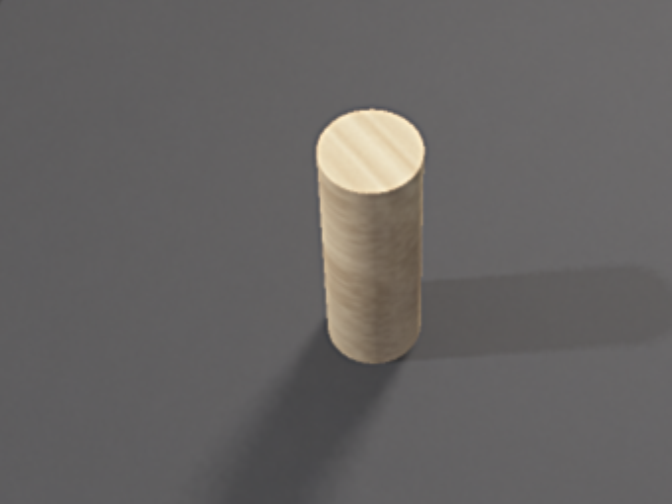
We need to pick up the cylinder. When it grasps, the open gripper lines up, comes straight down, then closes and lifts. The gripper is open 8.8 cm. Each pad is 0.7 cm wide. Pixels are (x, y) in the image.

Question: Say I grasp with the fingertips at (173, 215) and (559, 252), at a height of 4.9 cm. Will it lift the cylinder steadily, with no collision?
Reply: Yes.
